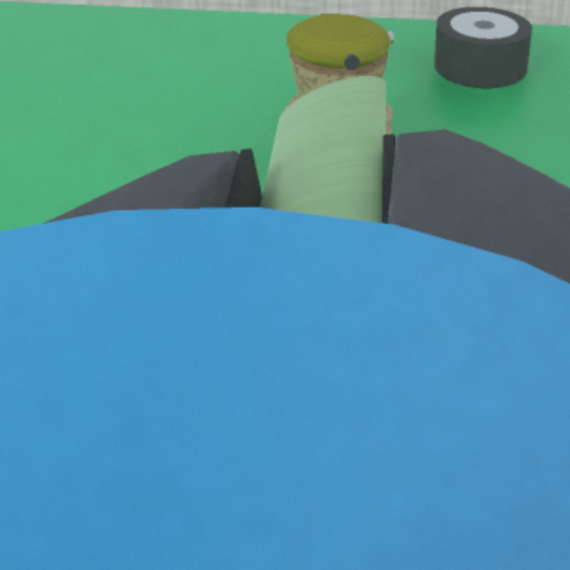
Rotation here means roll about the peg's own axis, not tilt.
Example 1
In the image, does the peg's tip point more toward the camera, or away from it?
away

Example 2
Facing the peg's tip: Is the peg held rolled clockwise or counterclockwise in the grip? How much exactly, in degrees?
clockwise, 17°
